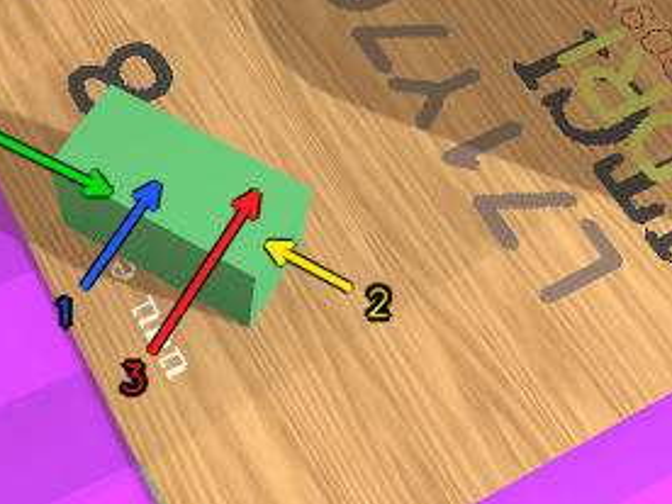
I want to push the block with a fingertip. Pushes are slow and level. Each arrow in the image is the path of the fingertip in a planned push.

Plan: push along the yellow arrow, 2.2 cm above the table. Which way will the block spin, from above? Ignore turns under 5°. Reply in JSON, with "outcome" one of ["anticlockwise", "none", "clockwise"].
{"outcome": "none"}

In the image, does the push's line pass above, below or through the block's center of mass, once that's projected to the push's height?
Through it

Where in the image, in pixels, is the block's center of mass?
(180, 207)

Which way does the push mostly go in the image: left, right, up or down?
left

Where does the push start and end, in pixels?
From (348, 287) to (269, 244)
